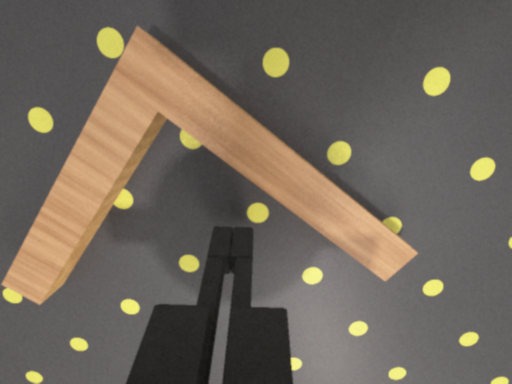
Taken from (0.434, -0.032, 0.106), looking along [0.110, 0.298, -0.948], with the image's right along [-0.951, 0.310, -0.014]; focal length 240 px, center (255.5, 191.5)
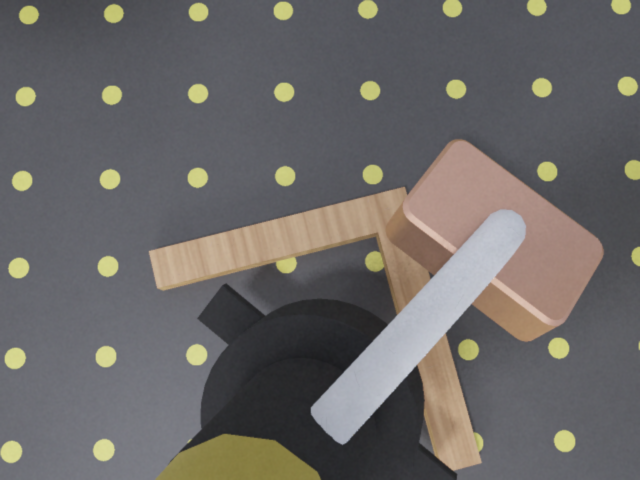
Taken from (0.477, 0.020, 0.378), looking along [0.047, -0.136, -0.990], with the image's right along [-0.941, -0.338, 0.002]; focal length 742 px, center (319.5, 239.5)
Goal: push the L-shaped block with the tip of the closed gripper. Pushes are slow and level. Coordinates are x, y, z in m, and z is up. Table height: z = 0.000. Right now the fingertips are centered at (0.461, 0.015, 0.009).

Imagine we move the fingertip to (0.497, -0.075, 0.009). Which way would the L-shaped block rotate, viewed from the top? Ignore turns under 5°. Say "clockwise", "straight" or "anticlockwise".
straight

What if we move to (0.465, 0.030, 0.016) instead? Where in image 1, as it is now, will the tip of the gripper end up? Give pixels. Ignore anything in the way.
(235, 274)

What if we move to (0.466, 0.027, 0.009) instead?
(233, 261)

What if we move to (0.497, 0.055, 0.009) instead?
(195, 320)

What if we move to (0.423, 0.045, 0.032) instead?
(348, 306)

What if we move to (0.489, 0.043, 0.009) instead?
(200, 299)
